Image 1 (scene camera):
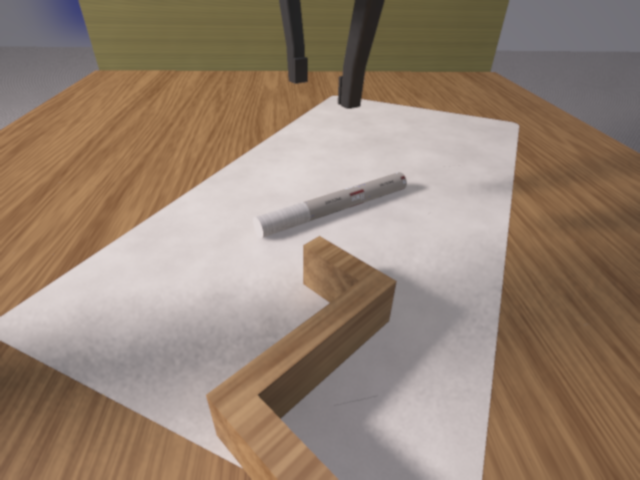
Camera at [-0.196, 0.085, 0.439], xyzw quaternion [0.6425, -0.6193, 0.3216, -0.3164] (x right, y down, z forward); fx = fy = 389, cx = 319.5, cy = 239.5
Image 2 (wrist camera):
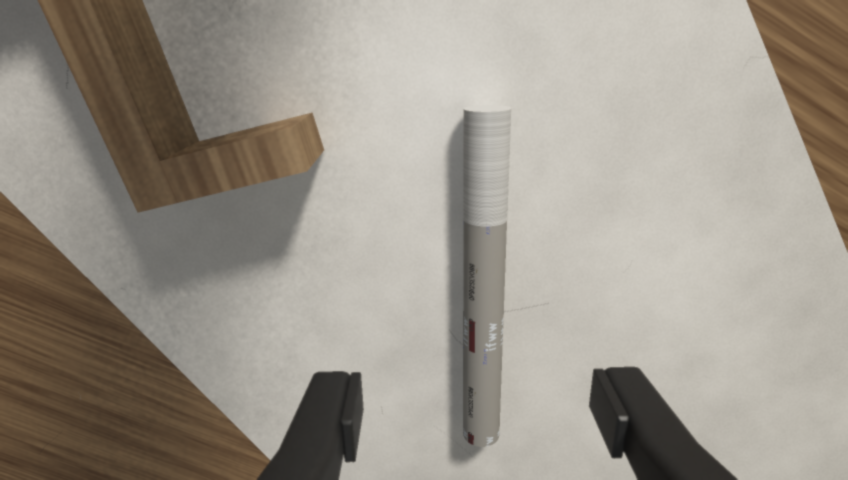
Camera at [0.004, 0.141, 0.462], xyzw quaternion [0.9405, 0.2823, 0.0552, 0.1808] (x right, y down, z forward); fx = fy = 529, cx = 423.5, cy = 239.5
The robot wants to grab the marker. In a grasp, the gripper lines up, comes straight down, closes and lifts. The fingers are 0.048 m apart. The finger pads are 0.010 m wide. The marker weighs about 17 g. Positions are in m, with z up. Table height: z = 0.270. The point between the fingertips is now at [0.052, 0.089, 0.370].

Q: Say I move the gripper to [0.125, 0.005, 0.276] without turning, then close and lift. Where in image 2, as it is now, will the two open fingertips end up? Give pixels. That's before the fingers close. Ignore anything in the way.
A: [427, 458] and [533, 456]

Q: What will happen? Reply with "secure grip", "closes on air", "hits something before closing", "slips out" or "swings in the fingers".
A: closes on air
